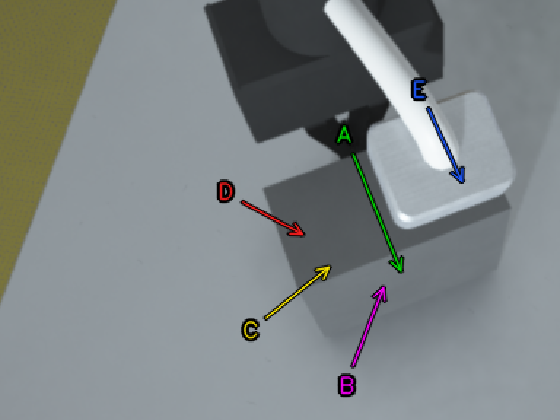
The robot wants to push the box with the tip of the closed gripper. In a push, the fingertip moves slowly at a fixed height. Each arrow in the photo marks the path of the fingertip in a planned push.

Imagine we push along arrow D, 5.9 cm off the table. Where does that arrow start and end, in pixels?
From (242, 202) to (302, 234)

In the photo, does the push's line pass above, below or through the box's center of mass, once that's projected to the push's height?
Below it

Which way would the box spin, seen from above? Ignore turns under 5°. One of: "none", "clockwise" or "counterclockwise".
counterclockwise
